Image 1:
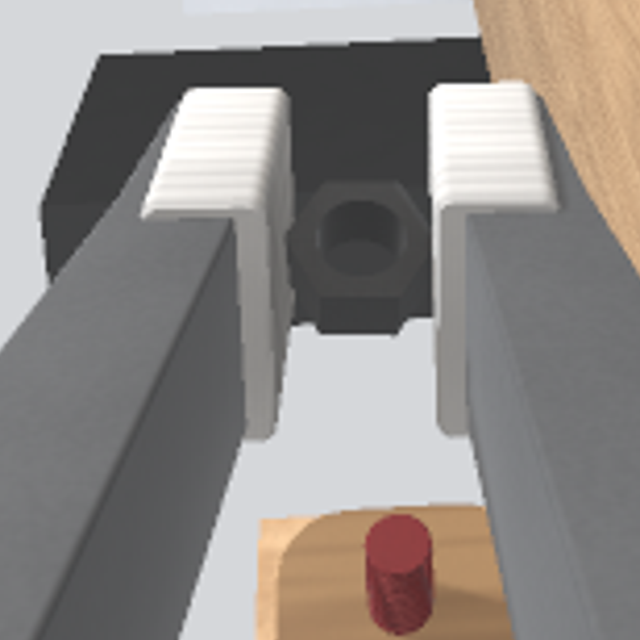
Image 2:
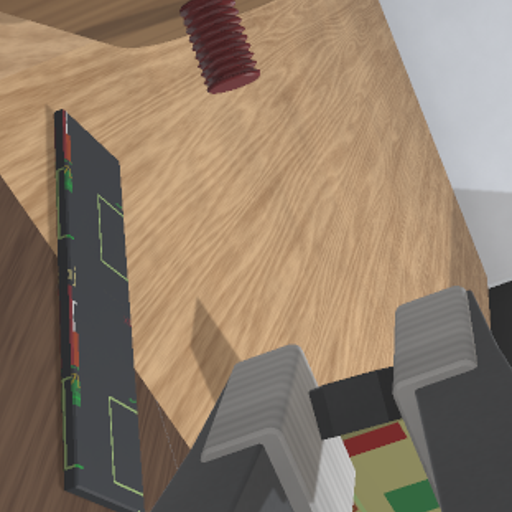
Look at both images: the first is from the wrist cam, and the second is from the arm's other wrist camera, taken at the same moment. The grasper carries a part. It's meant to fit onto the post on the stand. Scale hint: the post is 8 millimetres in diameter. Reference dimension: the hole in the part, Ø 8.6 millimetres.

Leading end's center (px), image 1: (359, 277)
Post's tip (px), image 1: (398, 542)
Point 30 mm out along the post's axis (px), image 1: (392, 368)
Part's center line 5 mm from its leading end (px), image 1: (360, 248)
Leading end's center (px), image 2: (358, 376)
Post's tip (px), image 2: (234, 84)
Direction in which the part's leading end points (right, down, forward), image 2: [-0.26, -0.94, 0.21]
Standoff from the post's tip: 43.4 mm
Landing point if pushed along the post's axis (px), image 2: (253, 77)
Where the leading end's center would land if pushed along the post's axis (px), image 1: (373, 543)
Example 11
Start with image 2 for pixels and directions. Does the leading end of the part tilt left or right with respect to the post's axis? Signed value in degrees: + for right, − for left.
5
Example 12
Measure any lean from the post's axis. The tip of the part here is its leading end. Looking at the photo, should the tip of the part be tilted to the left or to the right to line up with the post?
To the left.
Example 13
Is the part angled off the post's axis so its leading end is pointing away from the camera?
Yes
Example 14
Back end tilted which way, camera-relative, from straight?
Toward the camera.
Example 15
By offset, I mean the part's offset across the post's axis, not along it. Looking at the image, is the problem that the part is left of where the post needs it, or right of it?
It's right of it.
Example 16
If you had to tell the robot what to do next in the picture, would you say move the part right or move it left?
I'd say move it left.
